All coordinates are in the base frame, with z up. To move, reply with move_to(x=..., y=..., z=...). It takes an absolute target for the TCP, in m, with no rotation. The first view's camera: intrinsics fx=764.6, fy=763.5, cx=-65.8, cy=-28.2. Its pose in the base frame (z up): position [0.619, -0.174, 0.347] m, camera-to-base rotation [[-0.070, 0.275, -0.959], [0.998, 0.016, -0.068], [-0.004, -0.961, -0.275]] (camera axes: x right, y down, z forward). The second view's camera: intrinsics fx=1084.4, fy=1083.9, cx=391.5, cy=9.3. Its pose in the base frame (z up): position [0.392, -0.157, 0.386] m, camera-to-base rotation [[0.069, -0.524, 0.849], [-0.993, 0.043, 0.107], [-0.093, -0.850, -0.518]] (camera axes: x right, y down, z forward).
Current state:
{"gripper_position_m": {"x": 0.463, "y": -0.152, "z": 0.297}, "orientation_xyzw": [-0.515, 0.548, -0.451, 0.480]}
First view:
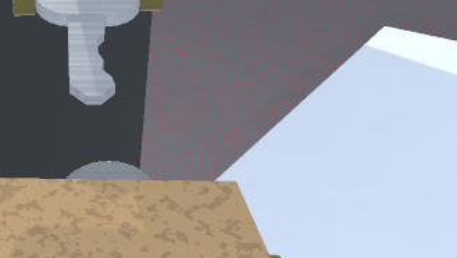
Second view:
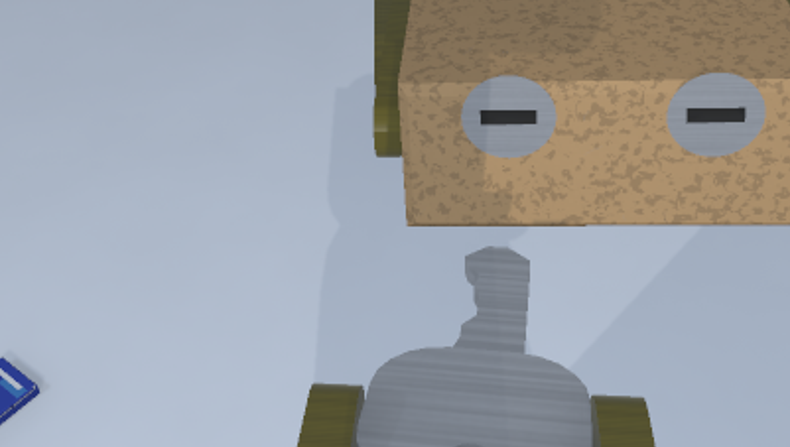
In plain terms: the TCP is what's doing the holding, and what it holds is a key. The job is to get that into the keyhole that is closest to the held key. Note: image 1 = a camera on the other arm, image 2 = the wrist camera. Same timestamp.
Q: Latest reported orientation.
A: [-0.515, 0.548, -0.451, 0.480]
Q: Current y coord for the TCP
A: -0.152 m
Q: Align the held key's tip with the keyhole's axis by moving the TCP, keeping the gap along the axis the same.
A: move_to(x=0.463, y=-0.154, z=0.300)
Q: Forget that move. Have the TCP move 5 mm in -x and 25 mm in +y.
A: move_to(x=0.458, y=-0.127, z=0.297)
